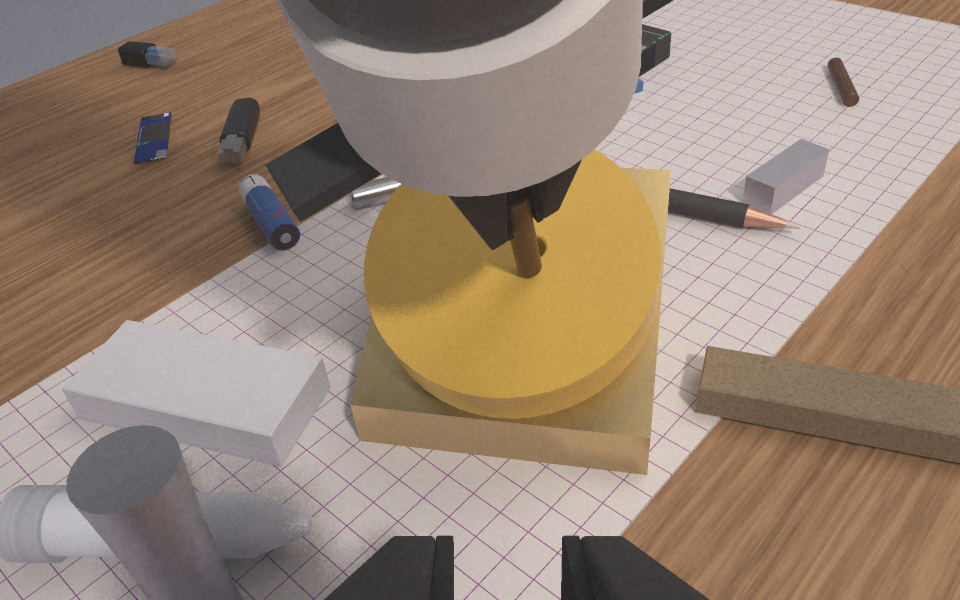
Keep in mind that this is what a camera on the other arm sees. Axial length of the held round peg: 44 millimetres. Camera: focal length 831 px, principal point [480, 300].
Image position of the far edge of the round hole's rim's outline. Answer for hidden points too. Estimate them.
[529, 236]
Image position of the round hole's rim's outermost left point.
[519, 250]
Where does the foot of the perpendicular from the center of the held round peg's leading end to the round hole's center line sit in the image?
[531, 245]
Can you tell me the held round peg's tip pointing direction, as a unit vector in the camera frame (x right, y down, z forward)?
[0.15, 0.42, 0.90]
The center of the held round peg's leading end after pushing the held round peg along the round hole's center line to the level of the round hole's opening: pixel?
[530, 268]
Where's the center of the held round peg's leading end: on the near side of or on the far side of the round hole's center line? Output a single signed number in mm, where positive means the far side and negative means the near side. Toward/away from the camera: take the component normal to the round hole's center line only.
-8
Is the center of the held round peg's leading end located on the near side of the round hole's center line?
Yes
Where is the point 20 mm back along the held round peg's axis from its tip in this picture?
[522, 236]
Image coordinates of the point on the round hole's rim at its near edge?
[534, 258]
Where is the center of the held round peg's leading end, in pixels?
[529, 266]
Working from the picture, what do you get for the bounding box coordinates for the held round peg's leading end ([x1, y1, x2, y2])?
[518, 257, 540, 276]
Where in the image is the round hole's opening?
[532, 247]
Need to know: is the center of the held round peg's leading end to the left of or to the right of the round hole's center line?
Left
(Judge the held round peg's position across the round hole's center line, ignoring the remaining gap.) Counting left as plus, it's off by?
2 mm
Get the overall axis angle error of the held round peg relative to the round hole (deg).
0
